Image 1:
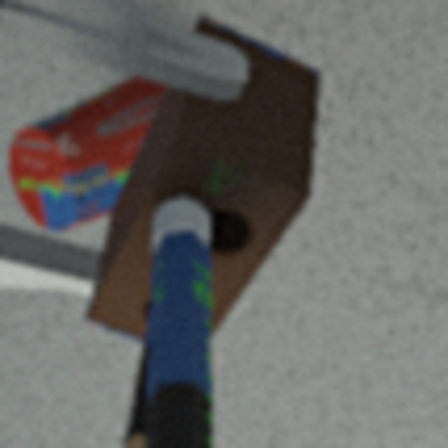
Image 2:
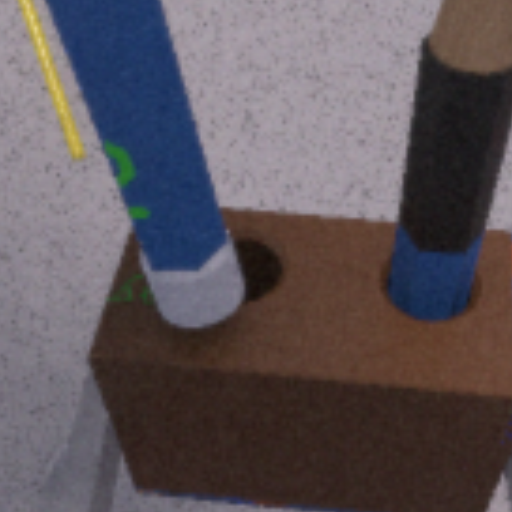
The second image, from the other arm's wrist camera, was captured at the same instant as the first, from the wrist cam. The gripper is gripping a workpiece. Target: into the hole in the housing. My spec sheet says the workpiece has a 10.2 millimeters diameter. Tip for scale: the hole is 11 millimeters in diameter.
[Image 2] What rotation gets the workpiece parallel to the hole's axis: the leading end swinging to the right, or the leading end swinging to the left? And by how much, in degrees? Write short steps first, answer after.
Leading end at (203, 300)
30 mm back along its center line: (128, 76)
If it were straight, that would be at (171, 89)
The difference has a component of 42.9 px to the left
At about 11.28 px/mm, that's 42.9 / 11.28 = 3.8 mm
Its tail end leans asin(3.8 / 30) = 7° that way, so its leading end points to the right
Answer: 7° left

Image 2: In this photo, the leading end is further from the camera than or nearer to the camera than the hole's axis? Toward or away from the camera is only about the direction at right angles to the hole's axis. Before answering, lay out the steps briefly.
Image 2: leading end at (203, 300), hole at (238, 265)
Image 1: leading end at (181, 220), hole at (221, 235)
Let g be the gap along the axis, d the offset away from image 2's camera, and s the offset to the right in image 2
s ≈ -4.8 mm
In image 2 it looks -3.7 mm out along the axis: 0.66 g + 0.75 d + 0.03 s = -3.7
In image 1 it looks -7.5 mm across the axis (right is positive): 1.0 d - 0.06 s = -7.5
Solving: g = 3.5 mm, d = -7.8 mm
Answer: nearer

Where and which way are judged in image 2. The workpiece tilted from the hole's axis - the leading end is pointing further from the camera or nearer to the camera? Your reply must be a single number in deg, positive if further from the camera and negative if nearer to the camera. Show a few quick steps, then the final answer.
If it were straight, the workpiece would be seen about 39° from end-on
It's seen about 45° from end-on
Its tail end leans 45 - 39 = 6° further from the camera, so its leading end points nearer to the camera
Answer: -6

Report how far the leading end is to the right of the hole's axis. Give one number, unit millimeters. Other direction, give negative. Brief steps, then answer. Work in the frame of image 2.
Leading end at (203, 300), hole at (238, 265)
Gap along the axis ≈ 3.4 mm
Pushed straight in, it lands at (205, 317)
Its miss has a component of 39.1 px to the left
Scale that way ≈ 8.1 px/mm
Offset = 39.1 / 8.1 = 4.8 mm
Answer: -4.8
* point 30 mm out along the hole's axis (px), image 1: (203, 358)
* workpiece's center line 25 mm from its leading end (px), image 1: (180, 312)
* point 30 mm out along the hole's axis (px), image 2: (220, 65)
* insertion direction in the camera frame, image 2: [-0.01, 0.63, 0.78]
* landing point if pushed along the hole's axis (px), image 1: (183, 207)

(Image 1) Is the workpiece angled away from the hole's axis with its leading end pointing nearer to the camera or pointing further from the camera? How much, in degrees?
7° further

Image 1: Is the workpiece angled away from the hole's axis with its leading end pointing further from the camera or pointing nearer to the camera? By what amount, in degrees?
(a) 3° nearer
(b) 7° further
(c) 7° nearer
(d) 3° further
b
